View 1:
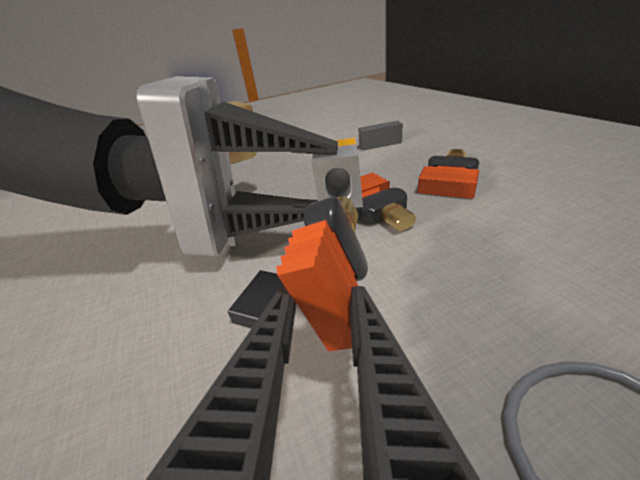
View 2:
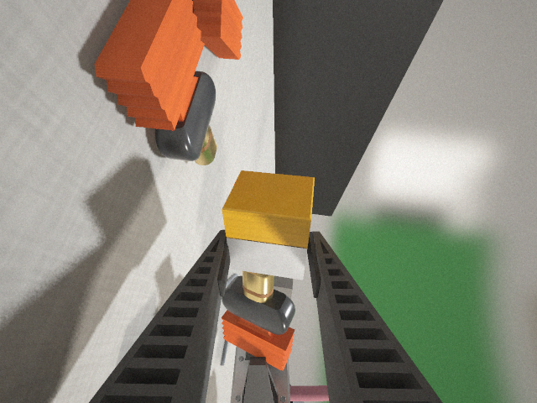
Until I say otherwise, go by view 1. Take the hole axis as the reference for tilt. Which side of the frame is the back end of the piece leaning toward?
Left

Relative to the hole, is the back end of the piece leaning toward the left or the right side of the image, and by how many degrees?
Toward the left side, 8 degrees

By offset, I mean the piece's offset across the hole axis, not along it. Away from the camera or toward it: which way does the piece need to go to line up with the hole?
toward

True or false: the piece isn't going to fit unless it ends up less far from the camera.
True

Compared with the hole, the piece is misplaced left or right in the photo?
Right

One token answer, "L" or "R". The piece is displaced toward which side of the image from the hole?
R

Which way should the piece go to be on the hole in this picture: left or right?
left

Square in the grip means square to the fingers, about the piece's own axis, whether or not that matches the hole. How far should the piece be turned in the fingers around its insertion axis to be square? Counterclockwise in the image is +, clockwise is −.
-26°

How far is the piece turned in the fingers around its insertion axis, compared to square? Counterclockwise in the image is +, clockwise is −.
26°

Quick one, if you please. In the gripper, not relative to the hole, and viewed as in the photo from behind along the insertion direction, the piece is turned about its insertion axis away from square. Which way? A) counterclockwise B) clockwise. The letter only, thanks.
A

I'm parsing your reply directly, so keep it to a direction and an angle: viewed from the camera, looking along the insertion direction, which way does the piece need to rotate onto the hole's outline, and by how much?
clockwise 16°

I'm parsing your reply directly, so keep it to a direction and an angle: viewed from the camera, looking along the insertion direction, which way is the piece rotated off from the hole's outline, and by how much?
counterclockwise 16°

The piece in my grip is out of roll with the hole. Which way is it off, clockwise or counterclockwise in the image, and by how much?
Counterclockwise, by 16°.
